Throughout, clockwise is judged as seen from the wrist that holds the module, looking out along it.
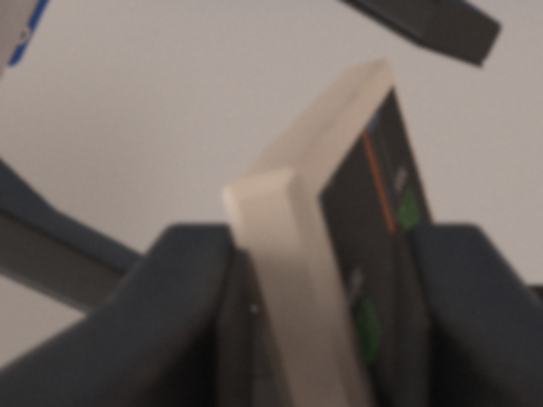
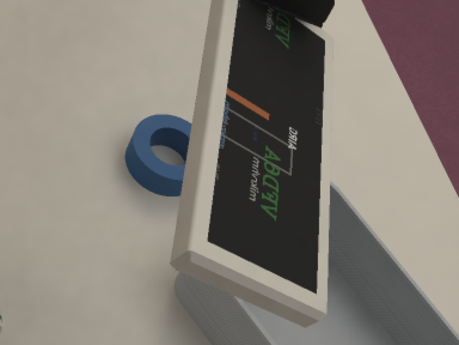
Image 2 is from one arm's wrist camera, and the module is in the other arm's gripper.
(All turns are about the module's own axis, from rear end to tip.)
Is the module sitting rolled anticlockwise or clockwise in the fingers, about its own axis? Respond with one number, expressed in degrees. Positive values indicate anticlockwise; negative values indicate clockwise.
+16
